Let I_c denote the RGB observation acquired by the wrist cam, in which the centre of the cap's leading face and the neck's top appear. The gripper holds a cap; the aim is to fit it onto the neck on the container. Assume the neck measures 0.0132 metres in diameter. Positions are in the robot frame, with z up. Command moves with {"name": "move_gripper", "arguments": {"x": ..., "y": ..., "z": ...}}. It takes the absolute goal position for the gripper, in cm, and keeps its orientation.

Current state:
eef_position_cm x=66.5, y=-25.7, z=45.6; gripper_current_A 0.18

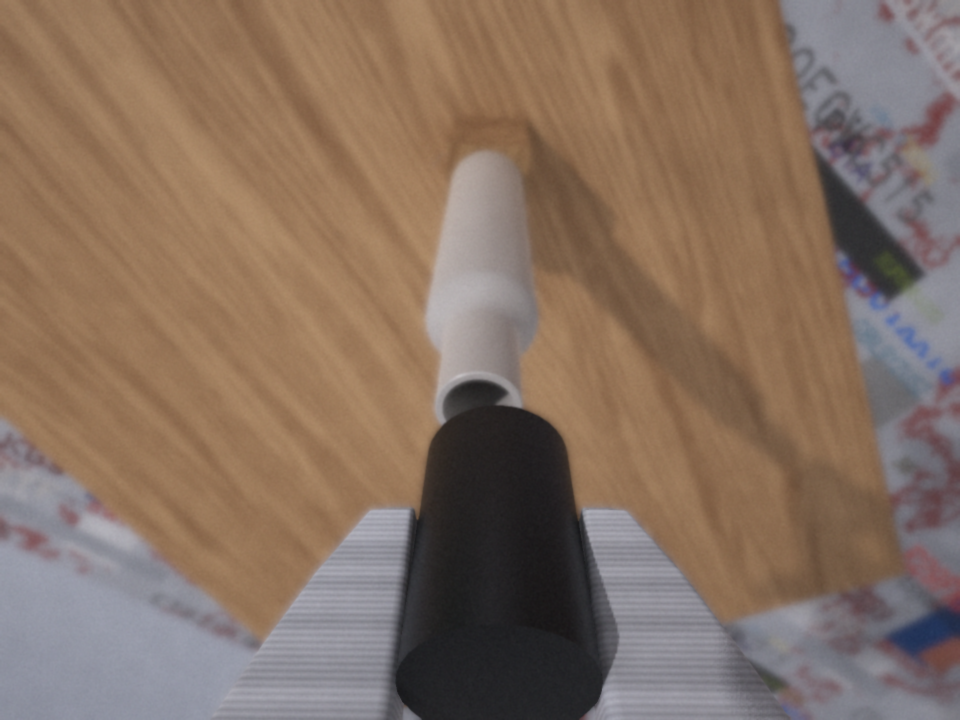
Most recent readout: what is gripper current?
0.18 A

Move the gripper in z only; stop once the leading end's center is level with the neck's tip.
{"name": "move_gripper", "arguments": {"x": 66.5, "y": -25.7, "z": 44.4}}

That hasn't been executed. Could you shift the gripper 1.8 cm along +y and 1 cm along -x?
{"name": "move_gripper", "arguments": {"x": 65.5, "y": -23.9, "z": 45.6}}
